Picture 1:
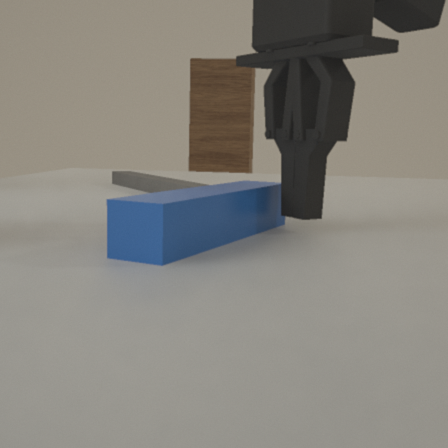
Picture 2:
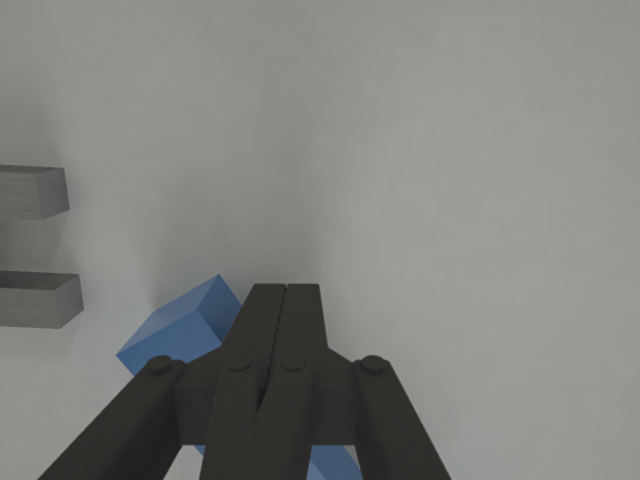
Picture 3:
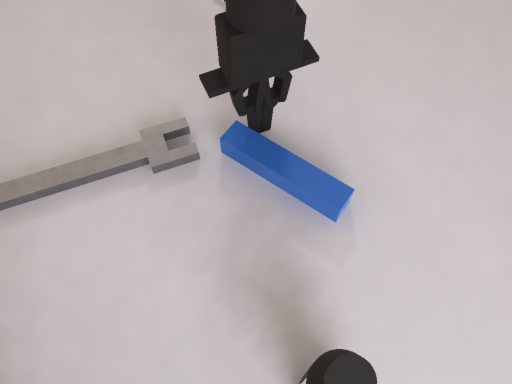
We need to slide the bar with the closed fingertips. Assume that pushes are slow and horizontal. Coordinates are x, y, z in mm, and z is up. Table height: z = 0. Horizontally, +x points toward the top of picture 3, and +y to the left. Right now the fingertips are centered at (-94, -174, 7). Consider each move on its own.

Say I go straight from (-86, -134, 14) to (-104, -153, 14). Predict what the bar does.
It slides along with almost no turn.

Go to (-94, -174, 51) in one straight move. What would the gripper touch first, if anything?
Nothing

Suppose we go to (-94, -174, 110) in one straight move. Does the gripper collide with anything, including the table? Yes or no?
No

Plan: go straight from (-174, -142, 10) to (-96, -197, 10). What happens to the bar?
It slides, and turns clockwise by about 45° (seen from above).
